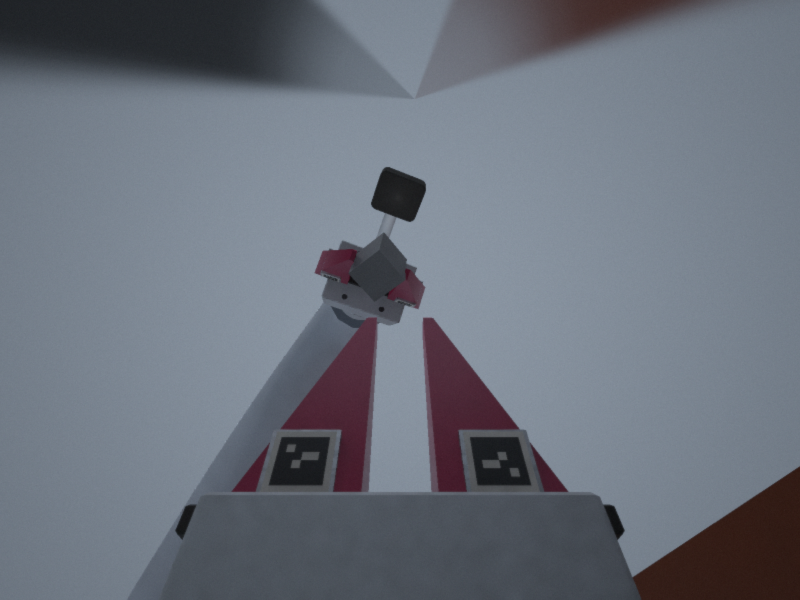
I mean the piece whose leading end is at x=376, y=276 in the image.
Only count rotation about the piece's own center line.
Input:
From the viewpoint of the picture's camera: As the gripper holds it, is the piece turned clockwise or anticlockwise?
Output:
Clockwise

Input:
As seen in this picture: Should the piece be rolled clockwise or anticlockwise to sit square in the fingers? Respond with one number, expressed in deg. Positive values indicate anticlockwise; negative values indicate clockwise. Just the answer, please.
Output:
31.0
